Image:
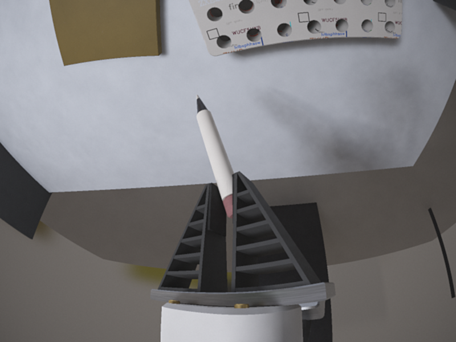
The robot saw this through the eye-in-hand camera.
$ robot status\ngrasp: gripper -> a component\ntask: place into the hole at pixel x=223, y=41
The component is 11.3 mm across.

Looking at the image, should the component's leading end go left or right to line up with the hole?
Right
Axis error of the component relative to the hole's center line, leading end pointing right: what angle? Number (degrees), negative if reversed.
-21
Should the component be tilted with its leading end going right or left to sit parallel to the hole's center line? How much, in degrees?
Right, 21°
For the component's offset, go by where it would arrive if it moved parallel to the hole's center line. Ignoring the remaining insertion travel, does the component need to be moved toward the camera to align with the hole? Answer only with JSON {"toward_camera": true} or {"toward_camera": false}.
{"toward_camera": true}
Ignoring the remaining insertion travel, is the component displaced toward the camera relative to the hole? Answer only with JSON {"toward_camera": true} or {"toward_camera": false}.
{"toward_camera": false}
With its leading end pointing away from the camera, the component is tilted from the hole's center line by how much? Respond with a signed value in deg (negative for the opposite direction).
0
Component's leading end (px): [197, 95]
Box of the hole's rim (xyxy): [216, 35, 231, 48]
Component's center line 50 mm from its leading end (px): [211, 138]
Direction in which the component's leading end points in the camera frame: [-0.30, -0.81, 0.50]
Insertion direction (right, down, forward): [0.04, -0.78, 0.62]
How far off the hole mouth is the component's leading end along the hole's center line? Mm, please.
Unclear from this far: roughly 28 to 49 mm. A closer look would settle it.
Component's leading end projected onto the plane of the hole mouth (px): [204, 72]
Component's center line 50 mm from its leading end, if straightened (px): [184, 134]
